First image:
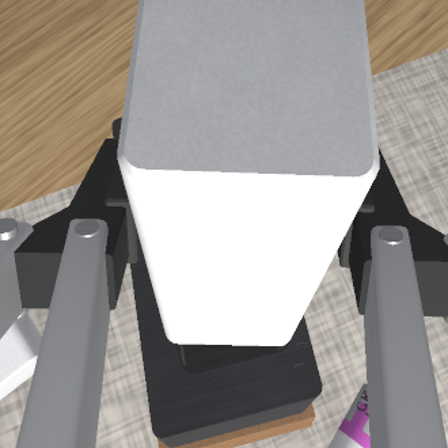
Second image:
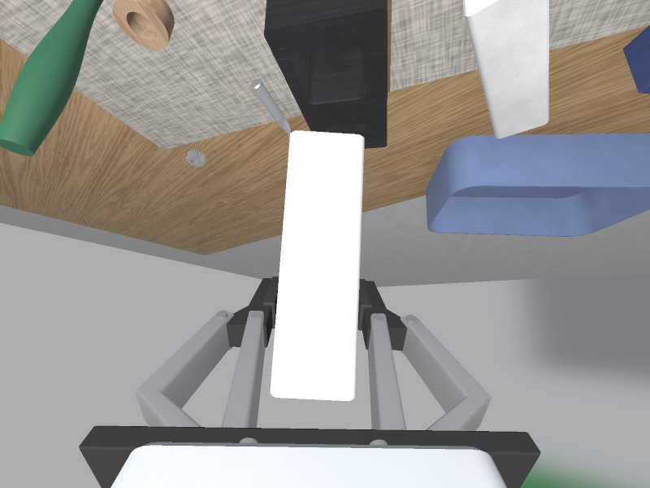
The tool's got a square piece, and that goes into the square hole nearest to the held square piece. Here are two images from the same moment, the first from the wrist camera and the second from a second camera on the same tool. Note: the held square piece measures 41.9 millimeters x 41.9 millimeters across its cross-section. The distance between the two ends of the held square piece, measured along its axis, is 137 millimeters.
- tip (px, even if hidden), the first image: (230, 280)
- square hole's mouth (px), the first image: (227, 304)
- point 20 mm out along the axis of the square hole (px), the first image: (227, 292)
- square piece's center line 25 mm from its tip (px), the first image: (232, 258)
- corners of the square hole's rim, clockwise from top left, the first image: (166, 264), (265, 242), (290, 346), (184, 373)
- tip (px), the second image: (326, 149)
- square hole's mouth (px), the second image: (330, 79)
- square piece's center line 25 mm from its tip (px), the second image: (324, 188)
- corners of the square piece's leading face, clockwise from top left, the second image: (291, 129), (363, 134), (354, 165), (297, 162)
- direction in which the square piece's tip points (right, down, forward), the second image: [0.05, -0.99, 0.14]
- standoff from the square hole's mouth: 51.4 mm
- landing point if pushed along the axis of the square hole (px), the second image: (329, 75)
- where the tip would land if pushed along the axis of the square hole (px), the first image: (229, 314)

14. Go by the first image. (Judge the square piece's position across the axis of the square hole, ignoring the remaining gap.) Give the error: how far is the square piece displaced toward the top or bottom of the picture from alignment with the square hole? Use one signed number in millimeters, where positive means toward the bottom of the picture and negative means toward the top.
+3.6 mm

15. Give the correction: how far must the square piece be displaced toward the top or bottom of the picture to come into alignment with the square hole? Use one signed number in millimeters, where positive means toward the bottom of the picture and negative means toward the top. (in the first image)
-3.6 mm

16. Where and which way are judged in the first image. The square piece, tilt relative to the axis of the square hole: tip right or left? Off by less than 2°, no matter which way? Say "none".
none

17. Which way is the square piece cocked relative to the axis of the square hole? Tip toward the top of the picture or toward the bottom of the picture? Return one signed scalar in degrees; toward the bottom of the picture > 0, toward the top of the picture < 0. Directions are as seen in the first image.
0

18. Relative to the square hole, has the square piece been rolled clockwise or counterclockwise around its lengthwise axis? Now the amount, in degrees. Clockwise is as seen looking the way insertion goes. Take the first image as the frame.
clockwise, 14°

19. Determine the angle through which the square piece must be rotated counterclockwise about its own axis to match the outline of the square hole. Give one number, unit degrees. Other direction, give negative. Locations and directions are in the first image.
14

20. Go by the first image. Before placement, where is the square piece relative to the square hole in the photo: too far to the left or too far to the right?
It's too far to the right.

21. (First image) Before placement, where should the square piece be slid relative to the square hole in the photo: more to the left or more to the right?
It should be slid more to the left.

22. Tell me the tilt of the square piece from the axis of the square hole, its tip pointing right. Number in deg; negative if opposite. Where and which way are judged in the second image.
1
